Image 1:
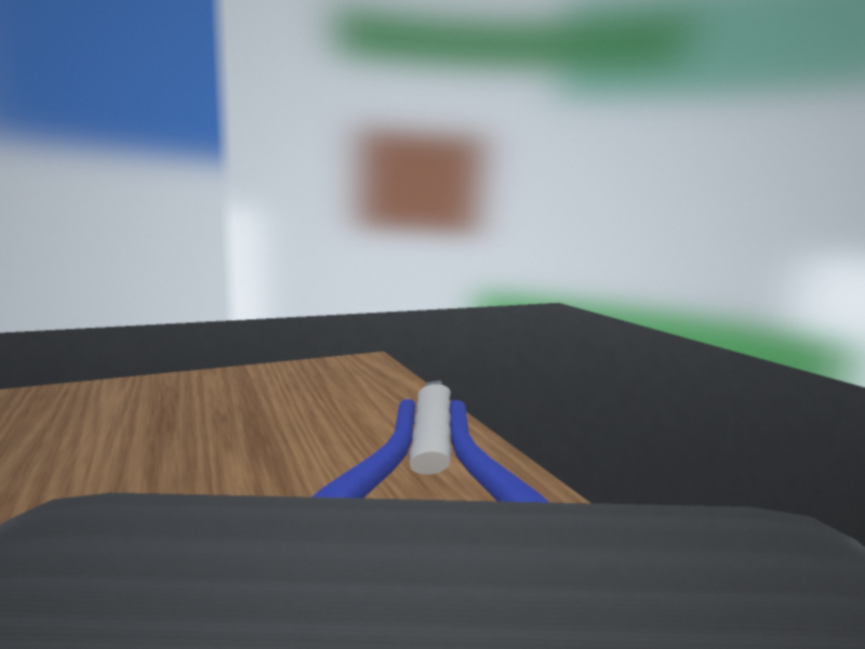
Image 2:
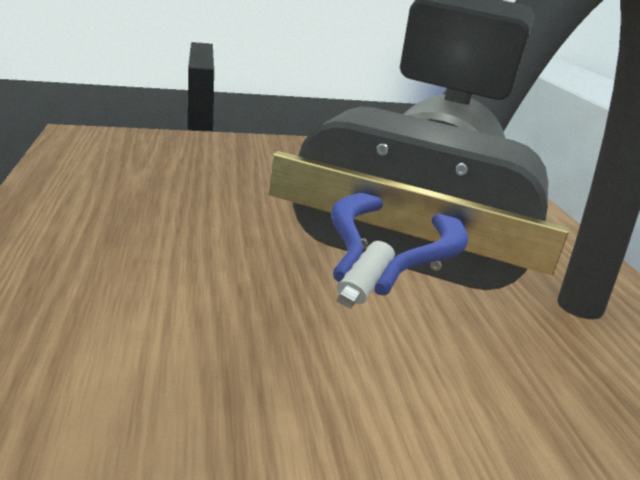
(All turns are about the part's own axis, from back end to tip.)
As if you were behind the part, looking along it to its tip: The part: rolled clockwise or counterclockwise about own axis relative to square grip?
counterclockwise
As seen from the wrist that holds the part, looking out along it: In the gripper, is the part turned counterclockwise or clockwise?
counterclockwise
